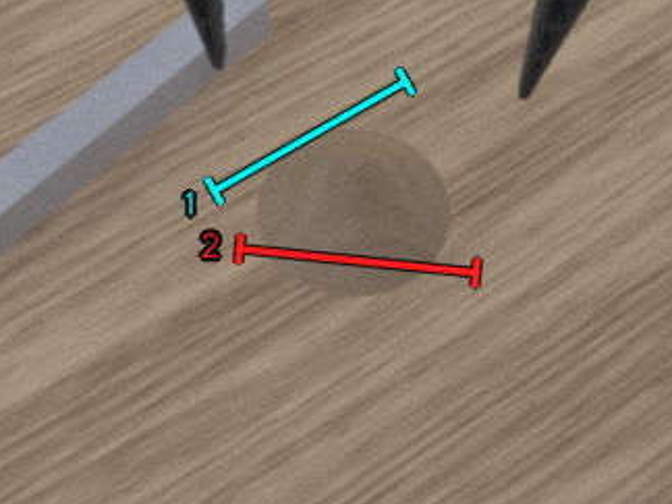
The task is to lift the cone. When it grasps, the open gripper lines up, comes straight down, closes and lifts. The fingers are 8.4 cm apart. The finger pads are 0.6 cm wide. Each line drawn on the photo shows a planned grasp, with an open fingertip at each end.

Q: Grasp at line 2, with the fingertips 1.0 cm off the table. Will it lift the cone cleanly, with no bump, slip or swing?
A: No
